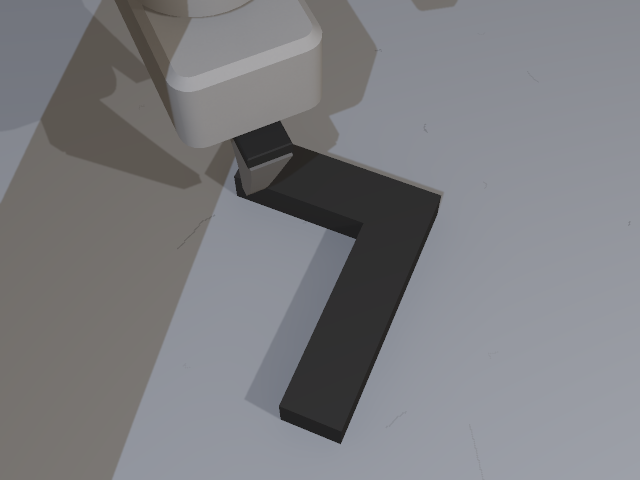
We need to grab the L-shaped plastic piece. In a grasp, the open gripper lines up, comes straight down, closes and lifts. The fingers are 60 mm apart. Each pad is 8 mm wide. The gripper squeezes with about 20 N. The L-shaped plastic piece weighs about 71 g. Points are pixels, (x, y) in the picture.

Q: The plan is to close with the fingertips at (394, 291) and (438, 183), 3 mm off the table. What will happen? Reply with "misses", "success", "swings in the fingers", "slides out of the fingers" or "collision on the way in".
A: collision on the way in
